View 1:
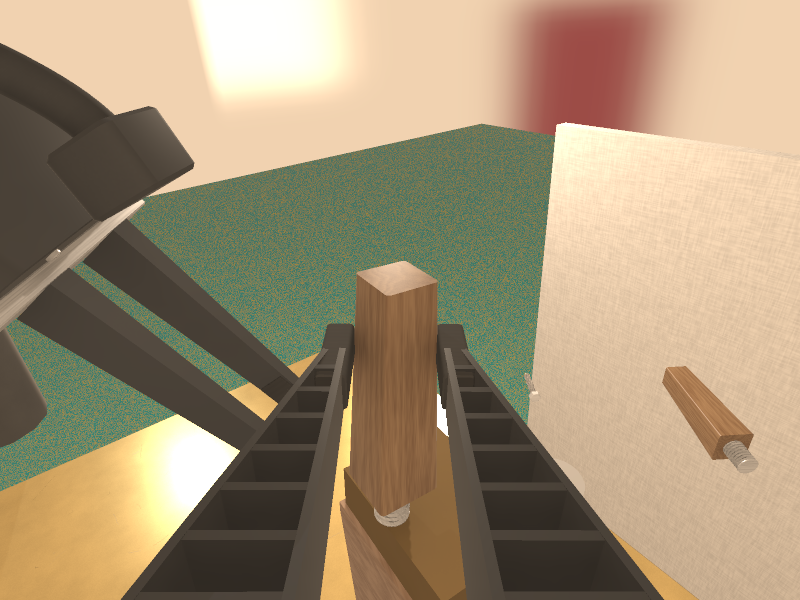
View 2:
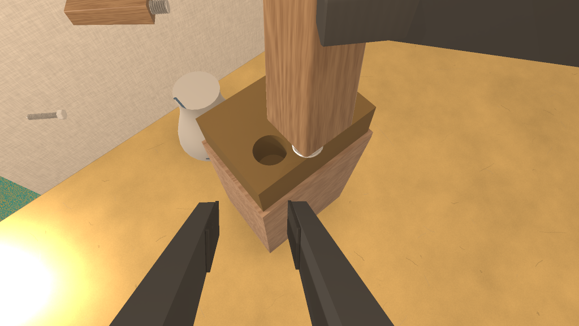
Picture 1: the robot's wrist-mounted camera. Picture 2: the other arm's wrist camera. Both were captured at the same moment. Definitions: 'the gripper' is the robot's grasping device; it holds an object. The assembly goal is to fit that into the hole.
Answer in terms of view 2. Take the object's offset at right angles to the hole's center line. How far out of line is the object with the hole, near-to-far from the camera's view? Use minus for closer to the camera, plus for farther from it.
+1.3 mm

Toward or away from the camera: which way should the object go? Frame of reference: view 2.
Toward the camera

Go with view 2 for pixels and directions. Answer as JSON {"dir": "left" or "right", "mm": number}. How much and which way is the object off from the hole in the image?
{"dir": "right", "mm": 18.6}

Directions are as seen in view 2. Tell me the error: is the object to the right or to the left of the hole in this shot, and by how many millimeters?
To the right, 18.6 millimeters
